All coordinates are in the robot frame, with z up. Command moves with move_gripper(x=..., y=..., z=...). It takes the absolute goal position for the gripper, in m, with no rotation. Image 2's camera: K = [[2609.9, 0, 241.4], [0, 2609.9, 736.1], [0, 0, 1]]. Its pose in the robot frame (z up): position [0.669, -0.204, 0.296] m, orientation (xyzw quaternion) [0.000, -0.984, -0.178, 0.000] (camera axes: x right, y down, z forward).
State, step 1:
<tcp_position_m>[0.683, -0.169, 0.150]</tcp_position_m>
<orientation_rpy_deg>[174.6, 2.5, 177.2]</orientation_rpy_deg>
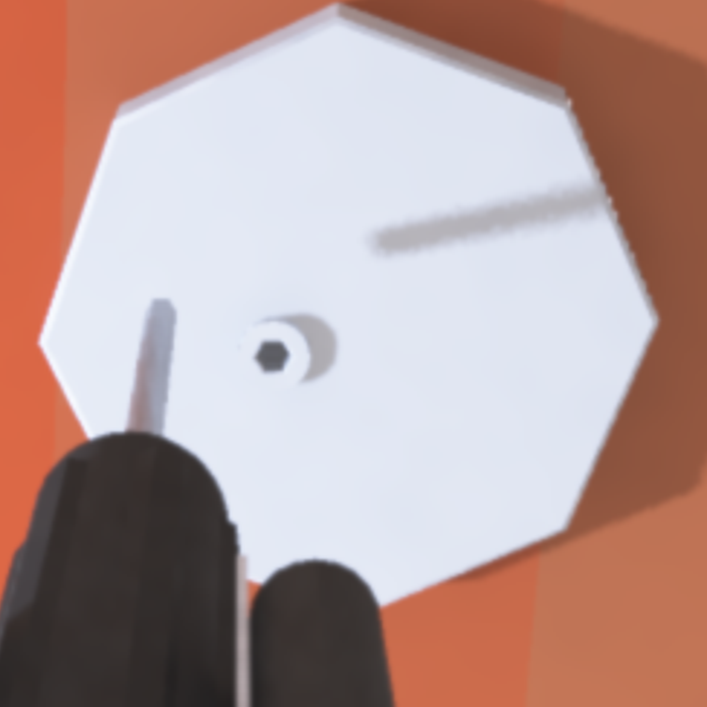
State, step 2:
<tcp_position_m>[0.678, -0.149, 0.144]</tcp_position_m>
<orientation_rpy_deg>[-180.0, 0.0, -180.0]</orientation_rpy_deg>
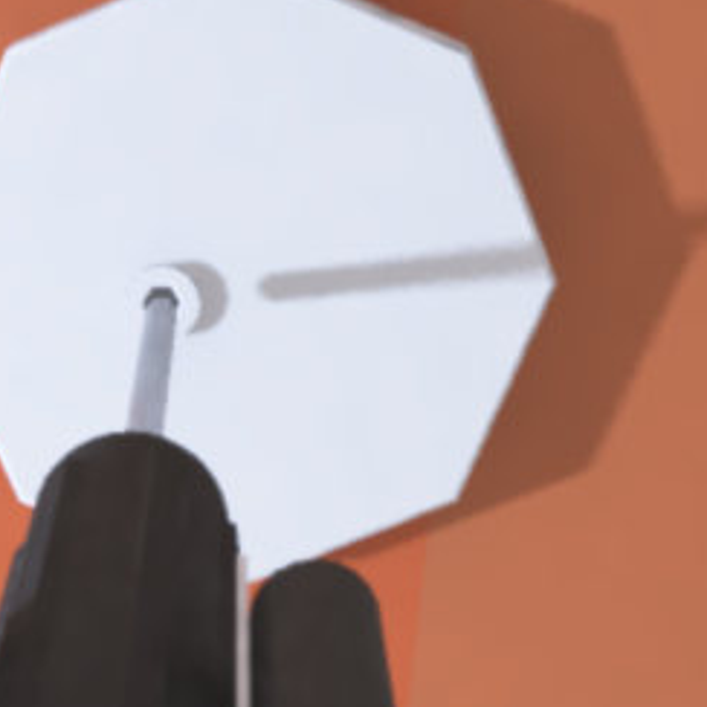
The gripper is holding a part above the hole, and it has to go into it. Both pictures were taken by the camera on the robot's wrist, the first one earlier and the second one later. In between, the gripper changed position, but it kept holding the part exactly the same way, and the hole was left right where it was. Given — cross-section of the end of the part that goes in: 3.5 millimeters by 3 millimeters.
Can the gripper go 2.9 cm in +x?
move_gripper(x=0.707, y=-0.149, z=0.144)

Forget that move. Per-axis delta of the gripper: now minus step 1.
[-0.005, 0.020, -0.006]
